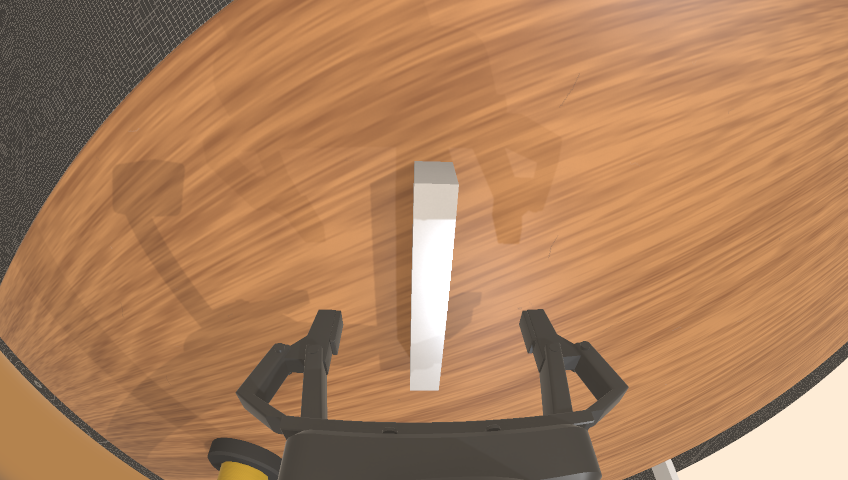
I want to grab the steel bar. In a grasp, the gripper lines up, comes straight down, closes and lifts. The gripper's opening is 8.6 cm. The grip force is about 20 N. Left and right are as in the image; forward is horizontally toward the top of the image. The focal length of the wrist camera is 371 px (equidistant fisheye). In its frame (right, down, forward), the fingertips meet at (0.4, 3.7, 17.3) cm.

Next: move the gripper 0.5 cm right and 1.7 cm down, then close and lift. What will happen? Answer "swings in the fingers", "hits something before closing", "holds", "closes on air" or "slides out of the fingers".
holds

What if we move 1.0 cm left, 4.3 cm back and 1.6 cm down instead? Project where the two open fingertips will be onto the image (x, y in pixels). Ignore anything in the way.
(339, 351) and (486, 352)

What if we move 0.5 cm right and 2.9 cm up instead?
(344, 364) and (544, 360)

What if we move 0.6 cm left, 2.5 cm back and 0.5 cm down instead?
(339, 345) and (499, 345)
